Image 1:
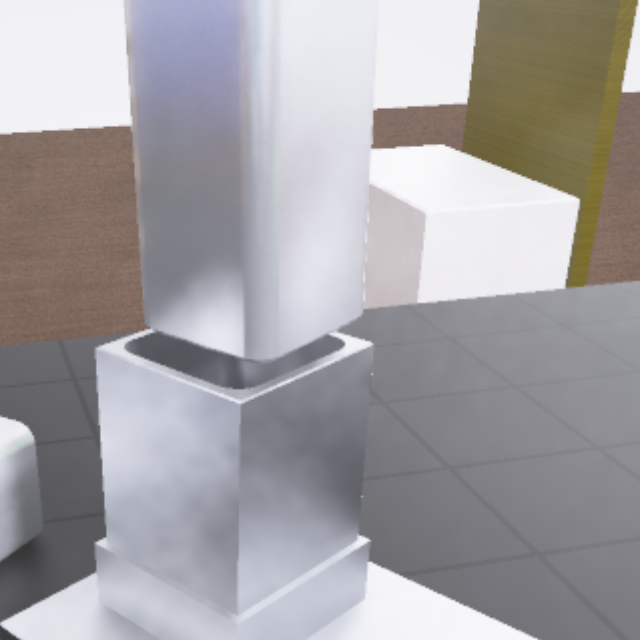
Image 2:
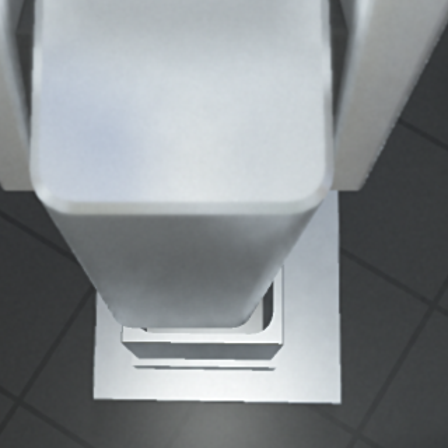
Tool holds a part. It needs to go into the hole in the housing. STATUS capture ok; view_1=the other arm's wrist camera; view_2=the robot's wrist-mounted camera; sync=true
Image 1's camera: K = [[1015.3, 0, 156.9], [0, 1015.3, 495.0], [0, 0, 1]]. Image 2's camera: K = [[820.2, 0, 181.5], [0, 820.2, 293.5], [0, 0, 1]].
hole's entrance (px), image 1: (234, 344)
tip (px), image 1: (253, 321)
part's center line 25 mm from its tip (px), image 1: (252, 200)
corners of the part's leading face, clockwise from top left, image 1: (142, 327), (245, 284), (364, 316), (262, 366)
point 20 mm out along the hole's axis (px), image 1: (235, 249)
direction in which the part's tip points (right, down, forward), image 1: [0.06, 0.86, 0.51]
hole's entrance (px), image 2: (203, 264)
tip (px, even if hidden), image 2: (181, 259)
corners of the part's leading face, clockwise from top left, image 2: (117, 195), (246, 195), (248, 323), (115, 323)
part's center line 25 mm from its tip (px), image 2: (181, 235)
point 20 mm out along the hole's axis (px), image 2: (201, 246)
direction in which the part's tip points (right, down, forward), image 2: [0.00, 0.16, 0.99]
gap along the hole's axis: 4 mm
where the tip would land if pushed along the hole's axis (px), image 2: (182, 261)
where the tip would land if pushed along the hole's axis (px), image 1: (252, 338)
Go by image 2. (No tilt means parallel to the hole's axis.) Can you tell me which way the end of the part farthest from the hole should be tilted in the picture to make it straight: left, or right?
Left
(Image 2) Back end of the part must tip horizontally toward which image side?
Left
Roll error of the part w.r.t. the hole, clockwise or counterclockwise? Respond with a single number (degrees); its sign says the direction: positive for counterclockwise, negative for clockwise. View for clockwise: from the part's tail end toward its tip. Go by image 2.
1
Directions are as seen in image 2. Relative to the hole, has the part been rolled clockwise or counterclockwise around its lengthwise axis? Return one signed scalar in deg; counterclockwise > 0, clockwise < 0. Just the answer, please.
1
